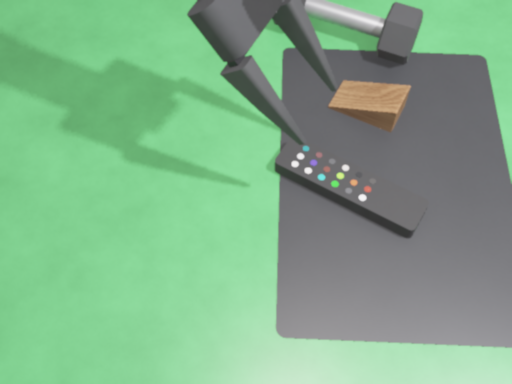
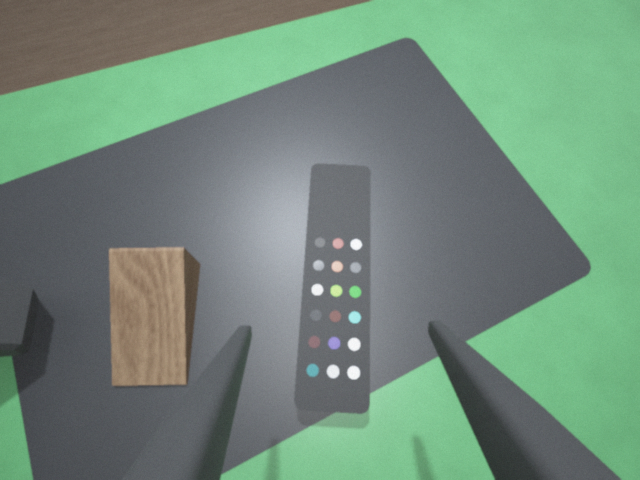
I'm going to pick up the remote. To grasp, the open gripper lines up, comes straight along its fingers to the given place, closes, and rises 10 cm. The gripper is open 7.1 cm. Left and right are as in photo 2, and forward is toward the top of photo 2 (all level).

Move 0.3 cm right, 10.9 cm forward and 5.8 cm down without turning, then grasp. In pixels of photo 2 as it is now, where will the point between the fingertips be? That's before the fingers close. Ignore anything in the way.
[336, 172]

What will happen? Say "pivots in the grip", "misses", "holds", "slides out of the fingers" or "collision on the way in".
misses
